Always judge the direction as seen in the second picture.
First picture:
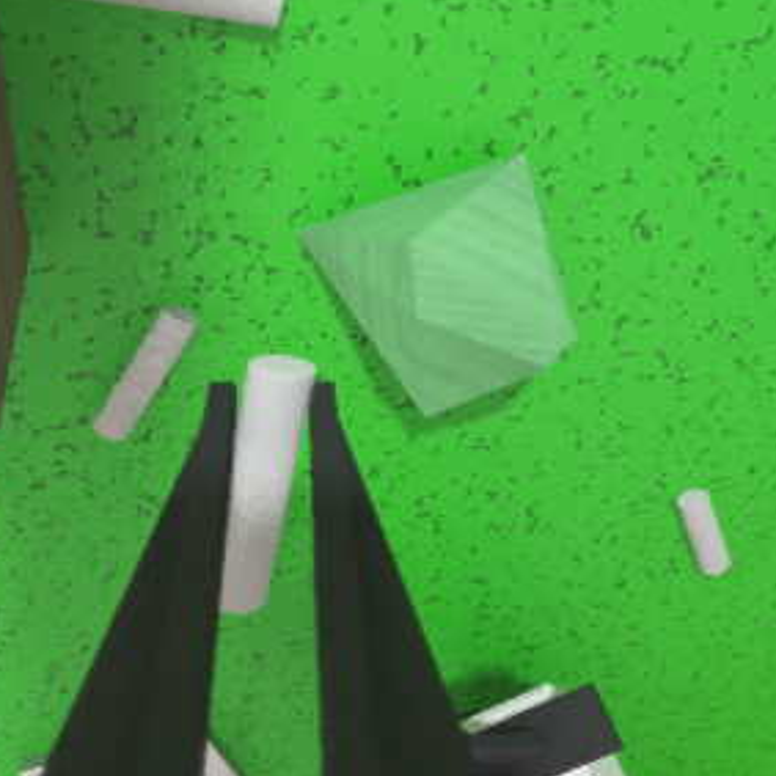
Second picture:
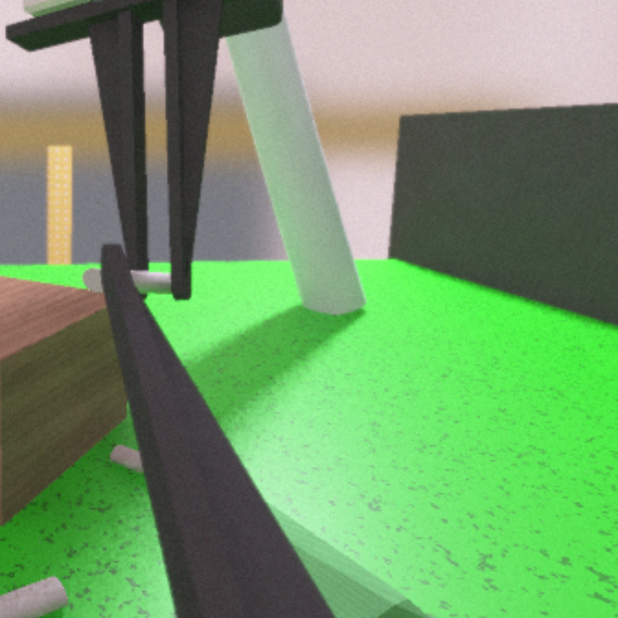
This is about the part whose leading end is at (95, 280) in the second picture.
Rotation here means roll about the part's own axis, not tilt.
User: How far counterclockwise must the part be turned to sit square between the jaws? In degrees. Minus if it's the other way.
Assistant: 16

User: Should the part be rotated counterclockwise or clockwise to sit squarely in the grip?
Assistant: counterclockwise

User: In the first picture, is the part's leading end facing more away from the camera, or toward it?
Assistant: away
